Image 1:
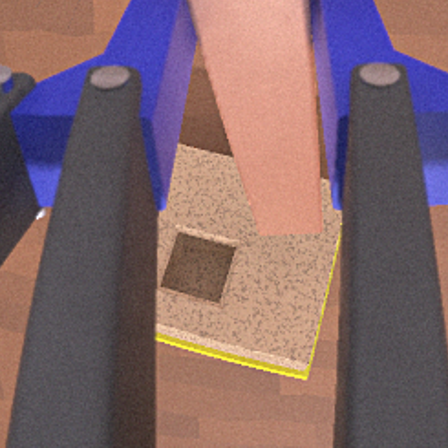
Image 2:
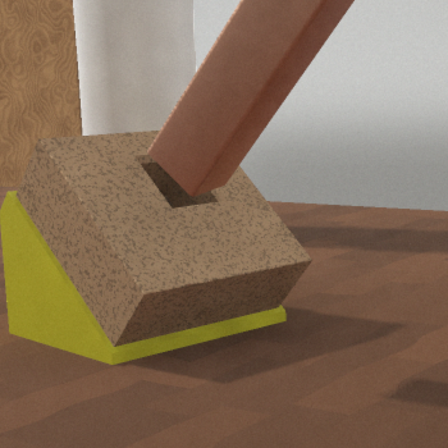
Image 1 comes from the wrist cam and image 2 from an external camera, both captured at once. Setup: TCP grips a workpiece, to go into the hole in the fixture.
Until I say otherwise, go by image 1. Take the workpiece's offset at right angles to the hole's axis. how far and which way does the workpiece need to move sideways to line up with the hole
31 mm left

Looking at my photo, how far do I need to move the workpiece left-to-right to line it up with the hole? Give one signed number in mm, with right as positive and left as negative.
-31 mm

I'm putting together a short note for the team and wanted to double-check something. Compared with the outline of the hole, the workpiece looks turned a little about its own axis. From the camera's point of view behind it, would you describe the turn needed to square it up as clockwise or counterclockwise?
Clockwise

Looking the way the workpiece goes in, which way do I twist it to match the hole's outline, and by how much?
Clockwise, 15°

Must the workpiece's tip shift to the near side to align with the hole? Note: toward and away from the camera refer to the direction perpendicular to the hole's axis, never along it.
Yes

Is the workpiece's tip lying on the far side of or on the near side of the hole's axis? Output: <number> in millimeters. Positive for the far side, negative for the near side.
+11

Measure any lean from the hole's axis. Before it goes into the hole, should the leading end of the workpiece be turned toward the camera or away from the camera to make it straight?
away

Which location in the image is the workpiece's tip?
(289, 204)

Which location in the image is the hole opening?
(197, 265)

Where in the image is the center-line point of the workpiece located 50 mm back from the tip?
(276, 127)

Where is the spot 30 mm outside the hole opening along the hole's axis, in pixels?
(189, 240)

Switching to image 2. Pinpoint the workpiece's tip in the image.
(187, 168)

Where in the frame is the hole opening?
(181, 178)

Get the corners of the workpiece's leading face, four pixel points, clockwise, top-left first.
(145, 150), (182, 140), (227, 184), (191, 197)

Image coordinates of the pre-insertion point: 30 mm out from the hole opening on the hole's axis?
(219, 110)

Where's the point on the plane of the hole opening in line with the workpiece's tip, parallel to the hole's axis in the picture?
(152, 230)

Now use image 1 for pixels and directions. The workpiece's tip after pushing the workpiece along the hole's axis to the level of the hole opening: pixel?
(286, 230)

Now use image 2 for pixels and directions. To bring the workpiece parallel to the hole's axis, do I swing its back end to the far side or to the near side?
Near side

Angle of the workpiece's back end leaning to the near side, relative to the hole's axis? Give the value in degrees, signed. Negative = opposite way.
-5
